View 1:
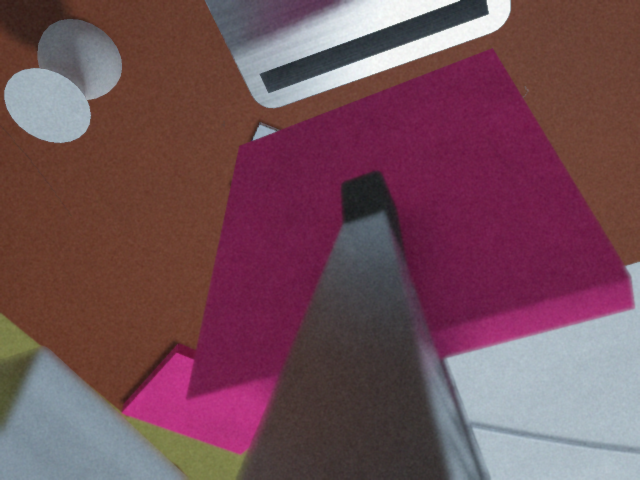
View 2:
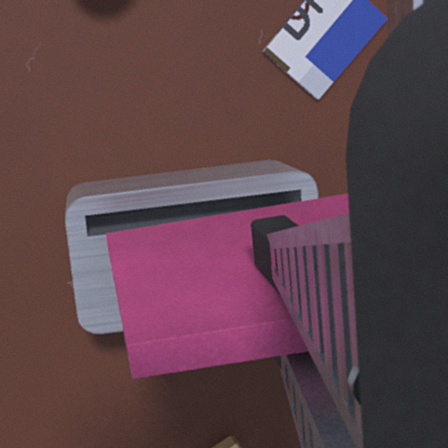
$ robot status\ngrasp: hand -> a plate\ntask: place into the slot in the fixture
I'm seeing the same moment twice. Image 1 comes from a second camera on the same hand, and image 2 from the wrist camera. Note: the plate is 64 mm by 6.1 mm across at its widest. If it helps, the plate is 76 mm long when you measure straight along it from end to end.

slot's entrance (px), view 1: (370, 45)
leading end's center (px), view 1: (363, 110)
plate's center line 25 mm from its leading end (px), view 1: (370, 165)
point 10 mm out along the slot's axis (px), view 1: (374, 60)
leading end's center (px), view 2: (230, 224)
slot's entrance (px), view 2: (193, 213)
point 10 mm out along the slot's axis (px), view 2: (198, 219)
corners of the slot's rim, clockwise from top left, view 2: (84, 215), (301, 189), (302, 210), (87, 236)
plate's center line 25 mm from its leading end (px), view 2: (252, 249)
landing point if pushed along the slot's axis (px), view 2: (209, 205)
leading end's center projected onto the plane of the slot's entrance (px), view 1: (355, 57)

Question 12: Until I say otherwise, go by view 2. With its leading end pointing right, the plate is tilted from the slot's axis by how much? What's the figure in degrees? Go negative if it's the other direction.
-1

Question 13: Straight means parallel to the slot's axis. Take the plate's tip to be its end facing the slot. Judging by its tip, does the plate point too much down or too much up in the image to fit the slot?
up

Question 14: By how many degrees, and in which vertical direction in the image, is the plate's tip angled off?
2° up

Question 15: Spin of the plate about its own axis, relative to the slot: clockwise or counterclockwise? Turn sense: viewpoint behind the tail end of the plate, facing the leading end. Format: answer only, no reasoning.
counterclockwise

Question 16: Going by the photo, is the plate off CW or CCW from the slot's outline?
It's off 3° CCW.

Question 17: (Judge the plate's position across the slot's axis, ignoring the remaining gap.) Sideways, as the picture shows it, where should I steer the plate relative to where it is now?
Further left

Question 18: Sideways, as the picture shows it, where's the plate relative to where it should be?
Too far right

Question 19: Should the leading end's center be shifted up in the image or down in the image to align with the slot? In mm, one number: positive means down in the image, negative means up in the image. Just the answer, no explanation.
2.4

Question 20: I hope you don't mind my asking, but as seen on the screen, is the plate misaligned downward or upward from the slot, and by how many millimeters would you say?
Upward, 2.4 mm

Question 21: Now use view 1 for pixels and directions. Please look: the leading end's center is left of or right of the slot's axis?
left

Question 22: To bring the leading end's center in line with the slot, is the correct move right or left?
right
